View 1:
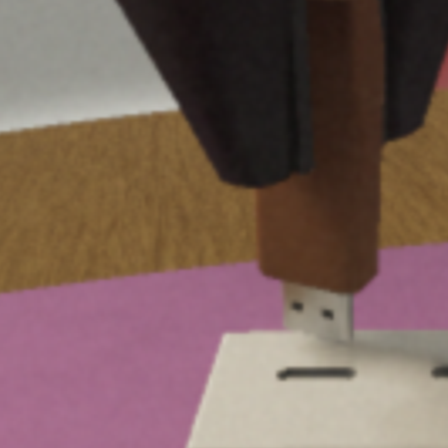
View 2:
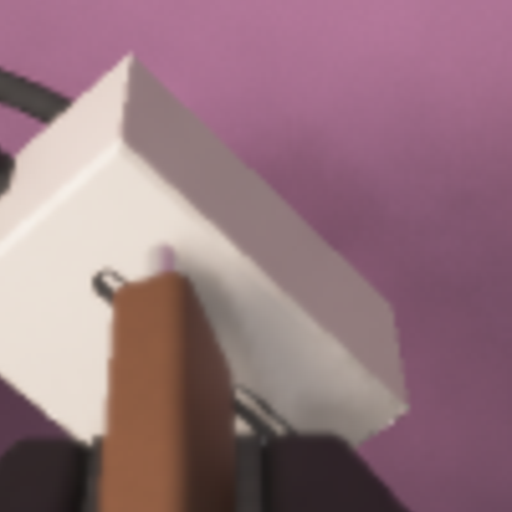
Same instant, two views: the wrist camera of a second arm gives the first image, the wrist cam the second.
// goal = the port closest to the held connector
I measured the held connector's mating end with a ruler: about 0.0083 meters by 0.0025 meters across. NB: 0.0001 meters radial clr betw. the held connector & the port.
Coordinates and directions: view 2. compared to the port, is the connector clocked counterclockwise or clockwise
clockwise
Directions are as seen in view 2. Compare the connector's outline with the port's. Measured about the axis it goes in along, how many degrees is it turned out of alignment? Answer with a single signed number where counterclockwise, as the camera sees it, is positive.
-23 degrees
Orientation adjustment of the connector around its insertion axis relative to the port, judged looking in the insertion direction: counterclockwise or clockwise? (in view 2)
counterclockwise
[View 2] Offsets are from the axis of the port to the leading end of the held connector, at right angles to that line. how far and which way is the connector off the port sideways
3 mm right
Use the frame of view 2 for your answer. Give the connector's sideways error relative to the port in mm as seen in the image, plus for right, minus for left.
+3 mm
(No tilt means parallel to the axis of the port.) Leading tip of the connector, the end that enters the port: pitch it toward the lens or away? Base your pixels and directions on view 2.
Away
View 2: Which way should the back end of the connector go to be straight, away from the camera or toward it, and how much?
Toward the camera, 3 degrees.
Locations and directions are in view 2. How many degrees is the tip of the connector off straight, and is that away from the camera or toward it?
3°, toward the camera
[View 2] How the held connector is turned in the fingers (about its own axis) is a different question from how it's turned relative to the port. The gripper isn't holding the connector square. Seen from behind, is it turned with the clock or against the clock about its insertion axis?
It's turned against the clock.
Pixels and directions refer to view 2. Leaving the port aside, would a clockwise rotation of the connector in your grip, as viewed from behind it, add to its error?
No
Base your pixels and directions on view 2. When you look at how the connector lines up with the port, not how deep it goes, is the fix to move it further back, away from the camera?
Yes
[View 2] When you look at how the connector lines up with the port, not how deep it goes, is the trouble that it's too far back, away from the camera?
No
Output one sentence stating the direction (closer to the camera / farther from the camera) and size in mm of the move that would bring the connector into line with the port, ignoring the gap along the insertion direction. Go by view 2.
Move it 4 mm farther from the camera.
